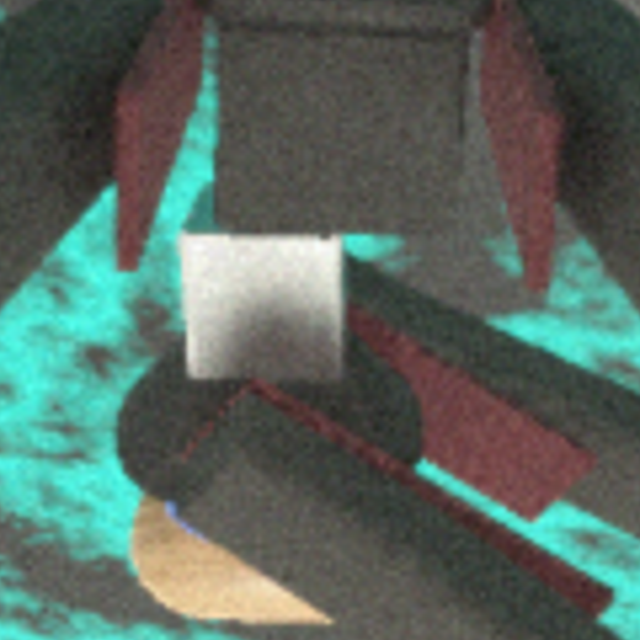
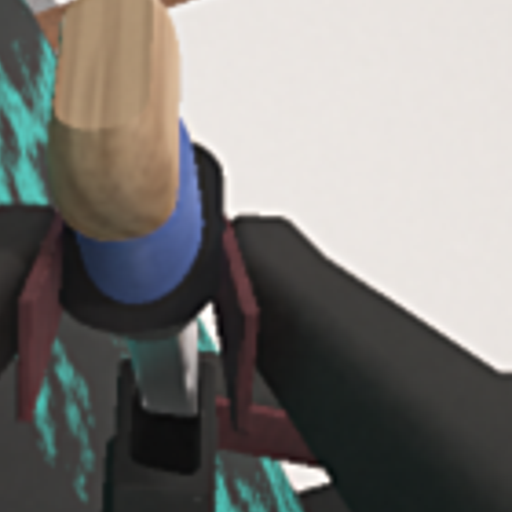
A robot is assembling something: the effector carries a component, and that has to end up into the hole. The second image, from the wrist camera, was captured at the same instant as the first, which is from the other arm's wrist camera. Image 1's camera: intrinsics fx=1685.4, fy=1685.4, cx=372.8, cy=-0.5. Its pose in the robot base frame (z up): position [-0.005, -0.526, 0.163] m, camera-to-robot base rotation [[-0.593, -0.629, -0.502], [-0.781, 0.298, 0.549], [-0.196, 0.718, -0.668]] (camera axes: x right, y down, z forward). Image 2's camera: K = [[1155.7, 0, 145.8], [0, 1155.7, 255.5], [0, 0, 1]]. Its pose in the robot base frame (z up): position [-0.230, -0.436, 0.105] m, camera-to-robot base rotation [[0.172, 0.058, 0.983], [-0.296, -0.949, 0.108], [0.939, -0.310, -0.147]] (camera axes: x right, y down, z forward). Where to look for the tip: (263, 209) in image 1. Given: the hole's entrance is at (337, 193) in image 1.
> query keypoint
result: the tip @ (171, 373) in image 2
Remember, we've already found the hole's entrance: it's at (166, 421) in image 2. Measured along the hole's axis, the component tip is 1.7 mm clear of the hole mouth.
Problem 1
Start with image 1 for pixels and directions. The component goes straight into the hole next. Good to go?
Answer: Not yet. Swing the component's tail end 10 deg closer to the camera, pivoting on its tip. Move the component 6.2 mm right. Then push it straight in.
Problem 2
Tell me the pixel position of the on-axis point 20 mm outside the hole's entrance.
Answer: (329, 380)
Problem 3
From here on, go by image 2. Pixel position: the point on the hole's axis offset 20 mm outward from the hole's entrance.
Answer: (174, 321)
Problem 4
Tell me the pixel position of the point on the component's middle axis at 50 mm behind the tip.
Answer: (110, 76)
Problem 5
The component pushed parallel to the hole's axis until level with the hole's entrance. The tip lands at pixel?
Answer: (170, 381)
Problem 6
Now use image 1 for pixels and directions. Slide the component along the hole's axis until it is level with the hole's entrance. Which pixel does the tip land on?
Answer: (263, 192)
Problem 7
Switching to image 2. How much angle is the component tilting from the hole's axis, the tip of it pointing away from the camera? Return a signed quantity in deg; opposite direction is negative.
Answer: 2
